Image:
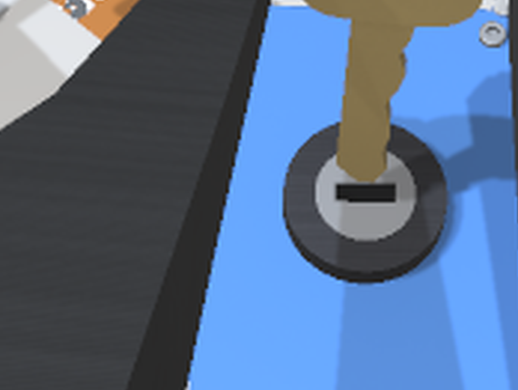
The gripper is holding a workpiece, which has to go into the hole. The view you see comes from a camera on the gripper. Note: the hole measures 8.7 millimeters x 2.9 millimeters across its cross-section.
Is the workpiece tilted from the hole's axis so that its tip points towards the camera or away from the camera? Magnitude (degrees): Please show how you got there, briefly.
Tip at (365, 174)
30 mm back along its center line: (384, 20)
If it were straight, that would be at (376, 64)
The difference has a component of 48.1 px away from the camera
At about 6.91 px/mm, that's 48.1 / 6.91 = 7.0 mm
Its top leans asin(7.0 / 30) = 13° that way, so its tip points towards the camera
Final answer: 13° towards
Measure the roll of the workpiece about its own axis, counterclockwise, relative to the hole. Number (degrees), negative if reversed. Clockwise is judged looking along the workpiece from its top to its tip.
-5
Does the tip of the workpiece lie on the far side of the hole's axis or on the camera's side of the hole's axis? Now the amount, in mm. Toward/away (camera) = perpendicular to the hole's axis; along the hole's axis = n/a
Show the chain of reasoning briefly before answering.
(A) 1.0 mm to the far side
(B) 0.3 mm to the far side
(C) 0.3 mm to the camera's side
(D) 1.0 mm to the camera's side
Tip at (365, 174), hole at (365, 192)
Gap along the axis ≈ 7.8 mm
Pushed straight in, it lands at (363, 198)
Its miss has a component of 6.3 px towards the camera
Scale that way ≈ 6.49 px/mm
Offset = 6.3 / 6.49 = 1.0 mm
Final answer: D
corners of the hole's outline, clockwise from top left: (335, 182), (395, 183), (395, 202), (335, 201)
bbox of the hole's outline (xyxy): [335, 182, 395, 202]
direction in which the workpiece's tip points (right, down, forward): [-0.08, 0.79, 0.61]
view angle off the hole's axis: 26°
